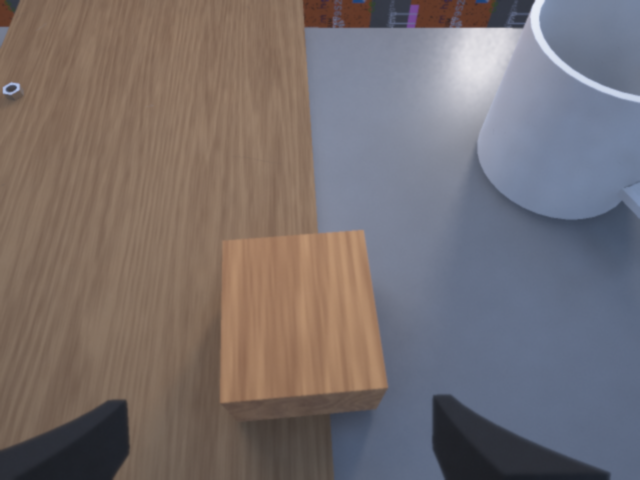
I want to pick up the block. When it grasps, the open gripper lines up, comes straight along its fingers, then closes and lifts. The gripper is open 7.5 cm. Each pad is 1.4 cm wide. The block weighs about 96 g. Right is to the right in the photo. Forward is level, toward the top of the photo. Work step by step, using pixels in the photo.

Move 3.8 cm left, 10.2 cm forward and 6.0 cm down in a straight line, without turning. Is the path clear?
Path of the gripper's tip: (280, 423) to (218, 210)
Height above the table: 8.9 cm to 2.9 cm
After 9.1 cm, a finger hits the block at (321, 261).
Answer: No
